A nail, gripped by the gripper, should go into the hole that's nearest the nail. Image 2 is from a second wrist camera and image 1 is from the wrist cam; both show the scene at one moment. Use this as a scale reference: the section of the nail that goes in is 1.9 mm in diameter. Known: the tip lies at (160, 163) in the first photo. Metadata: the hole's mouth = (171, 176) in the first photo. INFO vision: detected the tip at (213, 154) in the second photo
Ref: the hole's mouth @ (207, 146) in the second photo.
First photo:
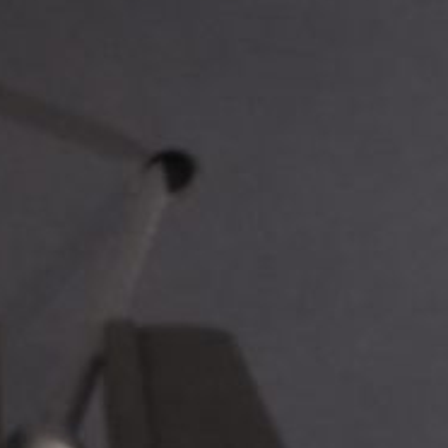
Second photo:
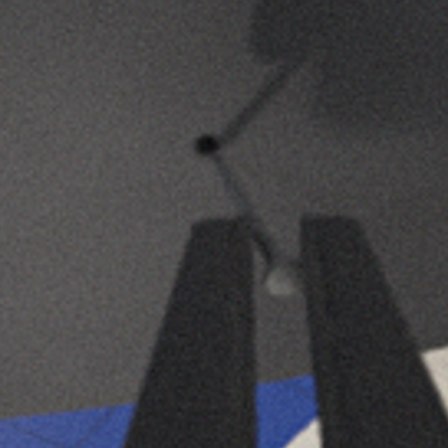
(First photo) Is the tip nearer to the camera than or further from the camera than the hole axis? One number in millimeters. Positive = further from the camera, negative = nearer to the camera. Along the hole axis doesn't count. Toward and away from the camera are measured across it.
-1.1
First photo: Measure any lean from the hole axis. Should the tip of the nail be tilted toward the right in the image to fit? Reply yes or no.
no
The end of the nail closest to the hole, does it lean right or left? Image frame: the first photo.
It leans right.
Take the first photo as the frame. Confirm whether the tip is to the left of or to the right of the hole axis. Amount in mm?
Left, 0.5 mm
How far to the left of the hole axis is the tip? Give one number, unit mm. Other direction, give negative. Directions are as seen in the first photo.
+0.5
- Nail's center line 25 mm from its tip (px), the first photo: (57, 431)
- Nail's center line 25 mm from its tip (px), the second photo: (277, 262)
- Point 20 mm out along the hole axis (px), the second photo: (202, 240)
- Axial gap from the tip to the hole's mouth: 0.2 mm
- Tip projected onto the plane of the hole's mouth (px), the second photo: (213, 153)
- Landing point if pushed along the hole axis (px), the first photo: (159, 161)
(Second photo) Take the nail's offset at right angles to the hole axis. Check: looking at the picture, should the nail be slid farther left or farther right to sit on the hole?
Farther left
